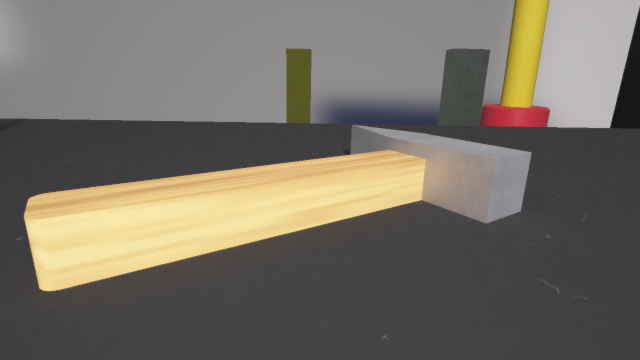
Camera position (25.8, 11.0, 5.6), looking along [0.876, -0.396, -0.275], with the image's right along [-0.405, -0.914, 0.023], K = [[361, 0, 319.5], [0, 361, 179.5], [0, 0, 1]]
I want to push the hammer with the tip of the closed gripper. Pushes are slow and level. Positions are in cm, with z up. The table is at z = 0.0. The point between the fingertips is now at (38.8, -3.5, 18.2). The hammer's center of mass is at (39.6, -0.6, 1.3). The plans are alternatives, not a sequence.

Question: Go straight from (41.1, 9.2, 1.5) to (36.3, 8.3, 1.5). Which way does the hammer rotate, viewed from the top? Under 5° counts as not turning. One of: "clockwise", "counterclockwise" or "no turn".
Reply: counterclockwise

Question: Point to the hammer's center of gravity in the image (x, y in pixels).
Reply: (418, 168)

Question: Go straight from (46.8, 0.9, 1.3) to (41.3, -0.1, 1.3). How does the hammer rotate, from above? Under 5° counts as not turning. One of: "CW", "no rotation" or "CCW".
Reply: CW

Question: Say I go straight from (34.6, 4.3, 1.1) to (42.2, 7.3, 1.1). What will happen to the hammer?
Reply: It slides, and turns clockwise by about 35° (seen from above).

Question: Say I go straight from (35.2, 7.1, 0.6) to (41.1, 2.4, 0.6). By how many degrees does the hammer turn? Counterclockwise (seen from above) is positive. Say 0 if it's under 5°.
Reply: -44

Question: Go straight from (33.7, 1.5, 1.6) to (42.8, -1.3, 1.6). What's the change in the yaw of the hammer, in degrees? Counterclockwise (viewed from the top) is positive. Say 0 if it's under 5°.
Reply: -30

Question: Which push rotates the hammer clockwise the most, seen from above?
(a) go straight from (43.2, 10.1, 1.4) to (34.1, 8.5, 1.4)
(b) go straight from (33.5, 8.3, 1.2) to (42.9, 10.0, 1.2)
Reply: (b)

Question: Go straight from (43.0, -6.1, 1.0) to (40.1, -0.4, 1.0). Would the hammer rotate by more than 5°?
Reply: Yes

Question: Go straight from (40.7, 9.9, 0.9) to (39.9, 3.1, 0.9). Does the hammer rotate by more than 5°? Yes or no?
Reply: Yes
